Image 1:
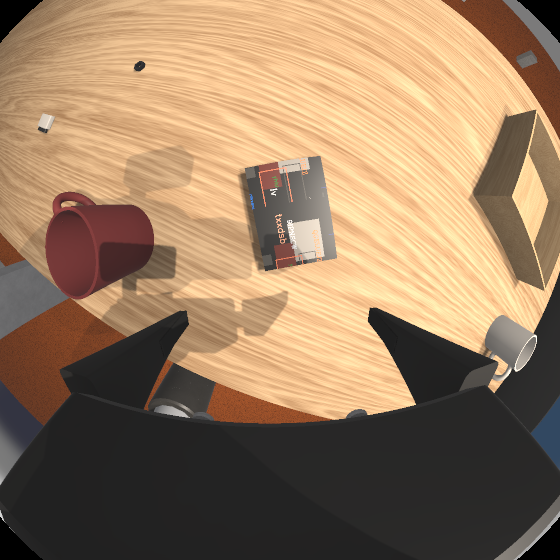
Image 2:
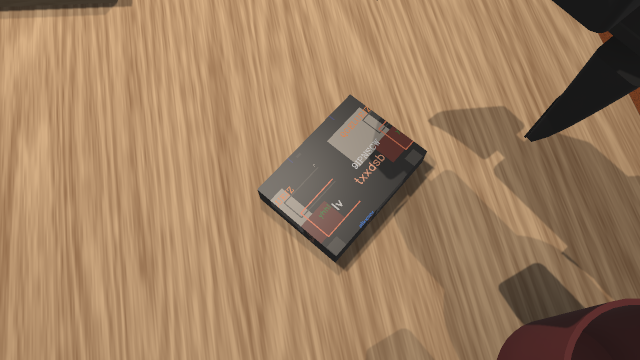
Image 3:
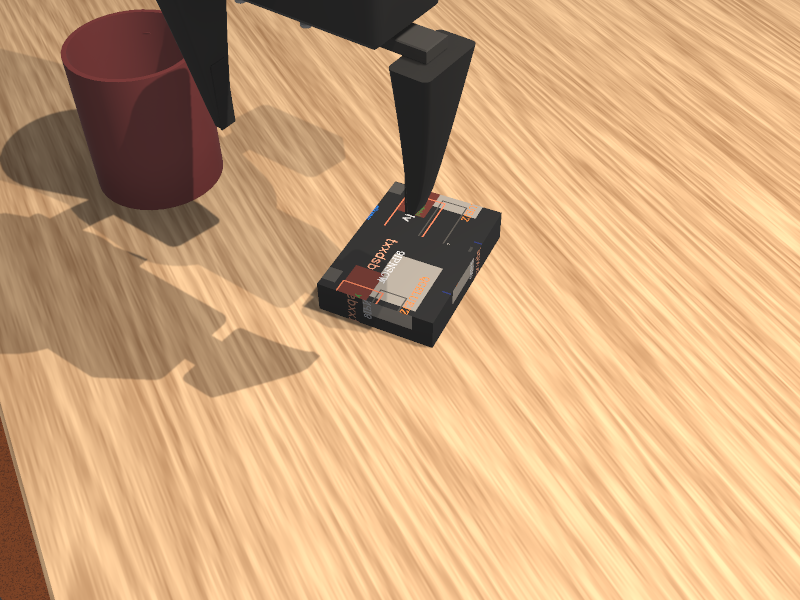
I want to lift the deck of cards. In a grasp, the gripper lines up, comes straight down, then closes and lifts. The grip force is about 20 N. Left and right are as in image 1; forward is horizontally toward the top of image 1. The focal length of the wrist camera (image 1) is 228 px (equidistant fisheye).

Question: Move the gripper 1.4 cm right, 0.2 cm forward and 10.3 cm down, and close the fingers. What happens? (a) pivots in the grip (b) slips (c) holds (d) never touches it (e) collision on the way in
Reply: b

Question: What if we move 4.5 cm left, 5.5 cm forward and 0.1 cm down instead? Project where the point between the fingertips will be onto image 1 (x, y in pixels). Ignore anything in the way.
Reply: (193, 222)

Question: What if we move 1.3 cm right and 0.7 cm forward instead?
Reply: (301, 306)
